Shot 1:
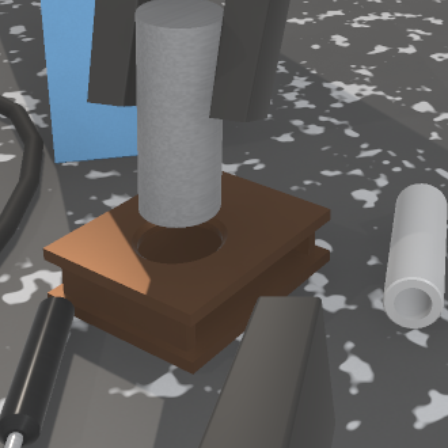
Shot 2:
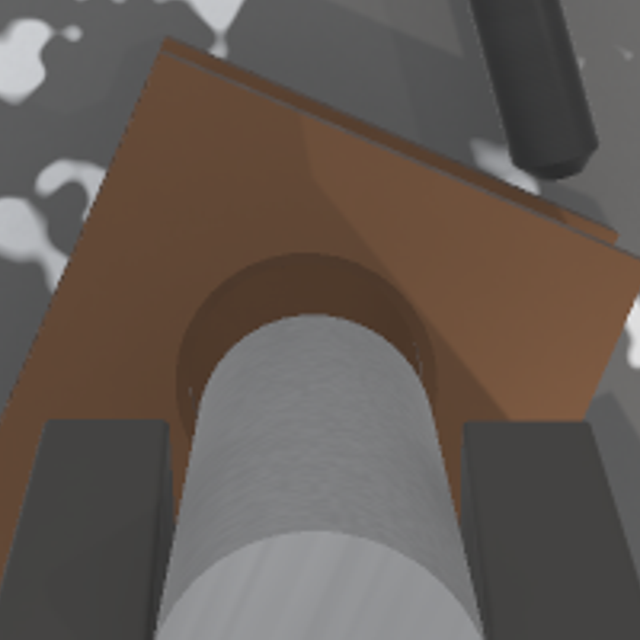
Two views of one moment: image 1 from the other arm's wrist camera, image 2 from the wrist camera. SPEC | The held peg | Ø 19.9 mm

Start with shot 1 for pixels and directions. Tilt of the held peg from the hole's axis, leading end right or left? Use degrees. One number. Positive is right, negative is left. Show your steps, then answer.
Leading end at (180, 204)
50 mm back along its center line: (180, 18)
If it were straight, that would be at (171, 15)
The difference has a component of 8.5 px right
At about 4.47 px/mm, that's 8.5 / 4.47 = 1.9 mm
Its tail end leans asin(1.9 / 50) = 2° that way, so its leading end points left
So: -2

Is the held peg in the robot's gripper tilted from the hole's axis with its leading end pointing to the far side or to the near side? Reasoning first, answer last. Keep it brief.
If it were straight, the held peg would be seen about 60° from end-on
It's seen about 58° from end-on
Its tail end leans 60 - 58 = 2° to the near side, so its leading end points to the far side
So: Far side

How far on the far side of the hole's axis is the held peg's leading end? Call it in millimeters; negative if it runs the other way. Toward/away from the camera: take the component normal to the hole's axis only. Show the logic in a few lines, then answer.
Shot 1: leading end at (180, 204), hole at (180, 236)
Shot 2: leading end at (315, 432), hole at (306, 383)
Let g be the gap along the axis, d the offset away from shot 1's camera, and s the offset to the right in shot 1
s ≈ 0.3 mm
In shot 1 it looks 7.8 mm out along the axis: 0.85 g + 0.53 d = 7.8
In shot 2 it looks 4.1 mm out along the axis: 0.29 g + 0.94 d + 0.19 s = 4.1
Solving: g = 8.0 mm, d = 1.8 mm
So: 1.8
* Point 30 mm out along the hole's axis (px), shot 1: (175, 128)
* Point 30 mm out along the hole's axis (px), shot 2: (327, 506)
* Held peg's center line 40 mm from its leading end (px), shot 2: (318, 625)
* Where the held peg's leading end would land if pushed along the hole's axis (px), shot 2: (310, 403)
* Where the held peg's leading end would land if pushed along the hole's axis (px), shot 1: (181, 232)

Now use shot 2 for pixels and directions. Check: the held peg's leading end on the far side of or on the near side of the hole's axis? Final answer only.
Far side
